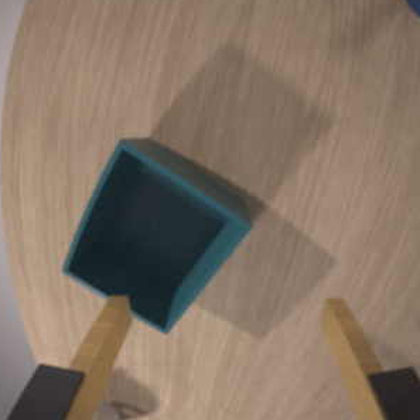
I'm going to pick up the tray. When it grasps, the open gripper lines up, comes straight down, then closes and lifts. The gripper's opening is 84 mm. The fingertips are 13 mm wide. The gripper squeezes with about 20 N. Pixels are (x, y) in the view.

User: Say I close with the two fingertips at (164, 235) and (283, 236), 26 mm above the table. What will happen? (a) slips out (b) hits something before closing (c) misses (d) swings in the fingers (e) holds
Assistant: e
